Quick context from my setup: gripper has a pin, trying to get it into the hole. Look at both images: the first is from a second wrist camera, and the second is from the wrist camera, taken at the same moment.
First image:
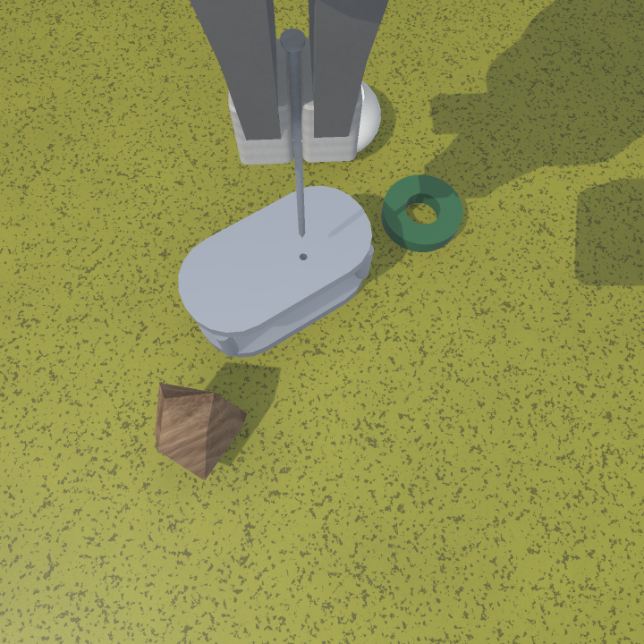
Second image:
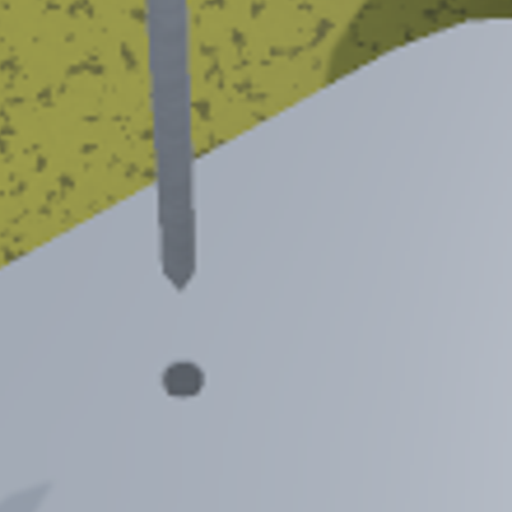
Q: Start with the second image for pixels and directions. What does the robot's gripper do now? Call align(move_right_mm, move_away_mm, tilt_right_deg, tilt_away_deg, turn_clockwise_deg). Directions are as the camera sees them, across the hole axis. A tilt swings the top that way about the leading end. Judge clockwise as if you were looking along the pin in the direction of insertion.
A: align(-0.1, 0.2, 0, 0, 0)
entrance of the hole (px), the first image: (303, 256)
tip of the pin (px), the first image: (302, 237)
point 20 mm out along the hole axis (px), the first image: (301, 224)
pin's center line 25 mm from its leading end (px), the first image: (299, 189)
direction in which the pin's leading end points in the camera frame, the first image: [-0.01, 0.32, 0.95]
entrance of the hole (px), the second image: (182, 378)
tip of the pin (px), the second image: (180, 289)
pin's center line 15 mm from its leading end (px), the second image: (173, 155)
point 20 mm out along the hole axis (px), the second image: (175, 221)
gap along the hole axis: 12.4 mm
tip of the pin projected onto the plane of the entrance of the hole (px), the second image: (184, 381)
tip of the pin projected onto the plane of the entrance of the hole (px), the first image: (303, 255)
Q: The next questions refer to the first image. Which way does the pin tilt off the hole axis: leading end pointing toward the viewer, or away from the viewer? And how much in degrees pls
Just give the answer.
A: 0 deg
